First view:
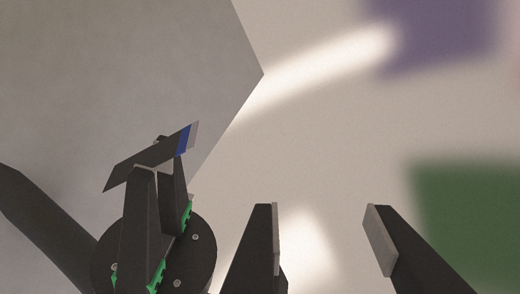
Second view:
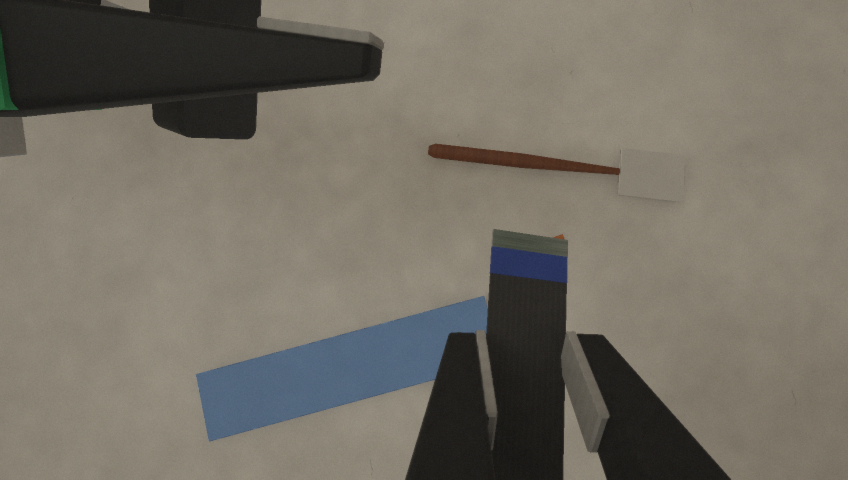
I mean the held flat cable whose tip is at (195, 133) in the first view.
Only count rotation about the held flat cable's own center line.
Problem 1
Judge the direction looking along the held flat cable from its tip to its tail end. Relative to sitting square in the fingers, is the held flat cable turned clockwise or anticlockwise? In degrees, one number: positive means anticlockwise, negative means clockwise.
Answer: 12

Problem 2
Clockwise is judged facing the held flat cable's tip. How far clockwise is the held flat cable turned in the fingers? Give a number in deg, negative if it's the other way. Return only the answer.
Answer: -12

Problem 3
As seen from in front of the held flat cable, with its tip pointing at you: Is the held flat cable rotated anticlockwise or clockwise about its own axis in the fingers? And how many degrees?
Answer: 12° anticlockwise

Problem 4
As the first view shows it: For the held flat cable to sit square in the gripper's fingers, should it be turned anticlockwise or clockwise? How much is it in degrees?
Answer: 12° clockwise
